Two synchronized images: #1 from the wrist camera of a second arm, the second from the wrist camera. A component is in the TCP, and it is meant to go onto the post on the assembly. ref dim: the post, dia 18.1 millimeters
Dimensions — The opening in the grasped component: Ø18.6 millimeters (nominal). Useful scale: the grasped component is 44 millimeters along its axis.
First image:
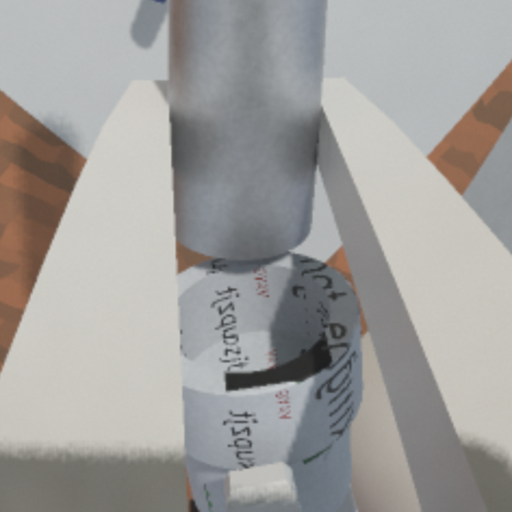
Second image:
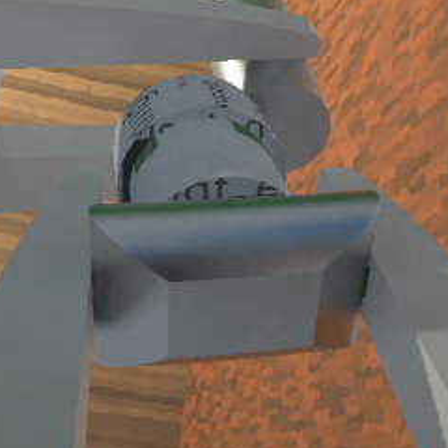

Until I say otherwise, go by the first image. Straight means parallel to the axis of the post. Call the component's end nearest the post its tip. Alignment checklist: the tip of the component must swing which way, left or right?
right
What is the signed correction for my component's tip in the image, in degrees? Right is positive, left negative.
9°
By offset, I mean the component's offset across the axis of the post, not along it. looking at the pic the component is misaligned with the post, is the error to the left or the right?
to the right
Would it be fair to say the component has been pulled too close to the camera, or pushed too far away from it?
pulled
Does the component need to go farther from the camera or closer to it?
Farther from the camera, by 14.7 mm.
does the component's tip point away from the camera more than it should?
no
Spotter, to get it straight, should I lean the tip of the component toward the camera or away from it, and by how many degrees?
Away from the camera, 5°
